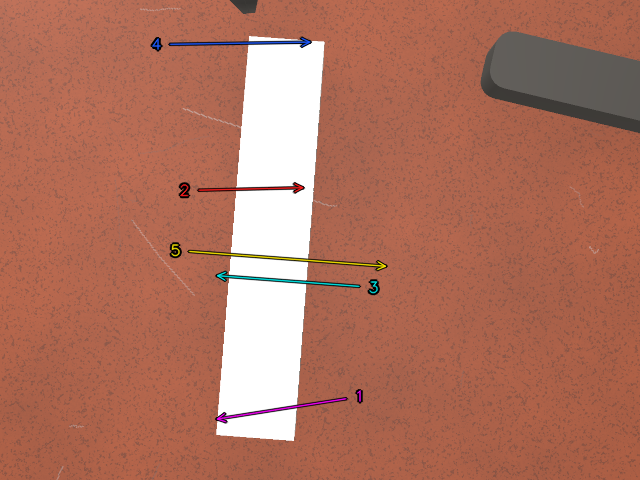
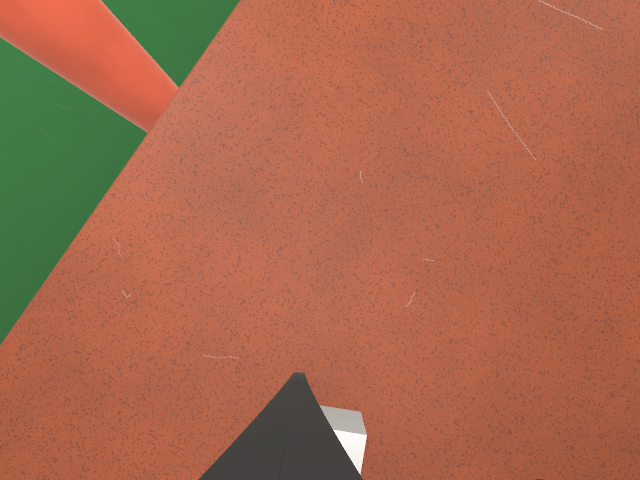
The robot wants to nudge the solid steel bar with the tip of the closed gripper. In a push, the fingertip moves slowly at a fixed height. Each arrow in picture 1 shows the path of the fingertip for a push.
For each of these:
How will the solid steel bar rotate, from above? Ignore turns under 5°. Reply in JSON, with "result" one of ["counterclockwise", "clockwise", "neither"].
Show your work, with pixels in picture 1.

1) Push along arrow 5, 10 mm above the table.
Center of mass: [272, 236]
Path: [189, 251] to [385, 266]
Looking along the push, its line passes 9 mm right of the center of mass.
Pushing on the right turns it counterclockwise.
Answer: {"result": "counterclockwise"}
